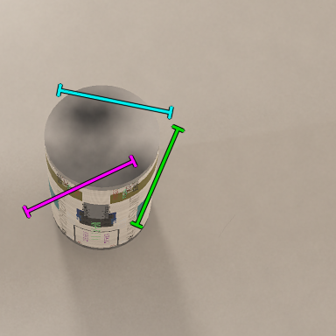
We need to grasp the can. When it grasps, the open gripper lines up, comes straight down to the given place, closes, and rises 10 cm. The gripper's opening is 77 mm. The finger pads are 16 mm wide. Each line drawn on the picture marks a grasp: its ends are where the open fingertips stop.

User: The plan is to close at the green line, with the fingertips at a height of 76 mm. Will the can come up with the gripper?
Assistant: No
